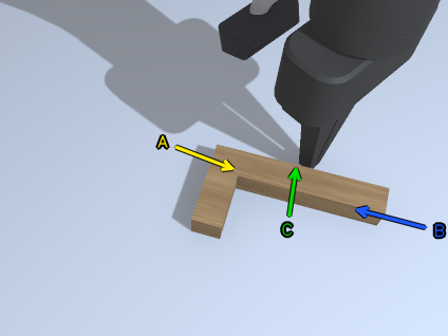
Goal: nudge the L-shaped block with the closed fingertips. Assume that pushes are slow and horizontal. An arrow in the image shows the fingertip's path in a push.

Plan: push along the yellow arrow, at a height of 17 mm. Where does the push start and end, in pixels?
From (176, 147) to (231, 168)

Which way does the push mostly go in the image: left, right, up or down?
right

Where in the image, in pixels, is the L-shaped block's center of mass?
(275, 189)

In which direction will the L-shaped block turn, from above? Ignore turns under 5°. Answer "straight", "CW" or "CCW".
straight
